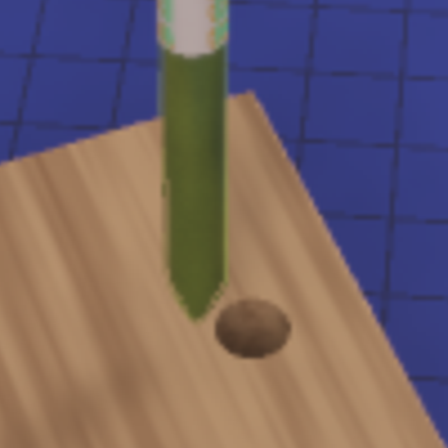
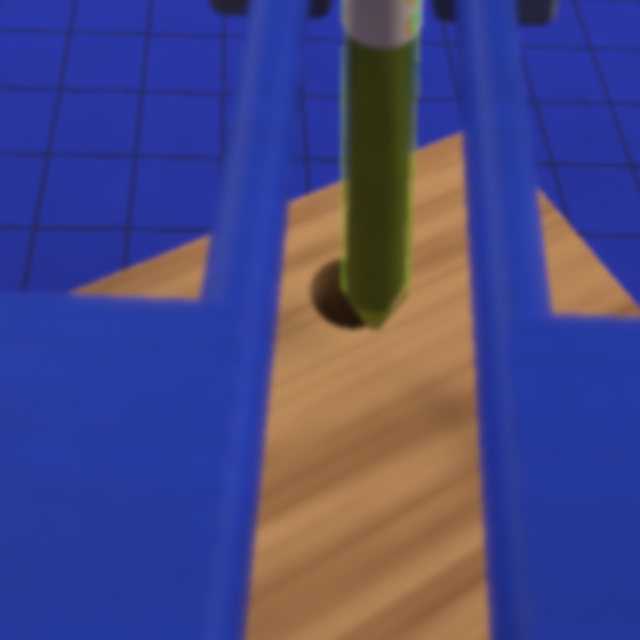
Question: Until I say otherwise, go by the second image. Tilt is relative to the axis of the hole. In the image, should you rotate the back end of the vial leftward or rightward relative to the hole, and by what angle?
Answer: Rightward, 6°

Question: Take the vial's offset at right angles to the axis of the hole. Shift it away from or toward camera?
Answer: Away

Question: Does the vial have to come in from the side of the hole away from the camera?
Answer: No

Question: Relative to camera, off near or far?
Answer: Near

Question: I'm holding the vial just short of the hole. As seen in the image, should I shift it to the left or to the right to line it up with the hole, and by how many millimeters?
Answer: To the left, 3.7 mm

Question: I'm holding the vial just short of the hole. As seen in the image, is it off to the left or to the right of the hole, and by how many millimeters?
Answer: To the right, 3.7 mm
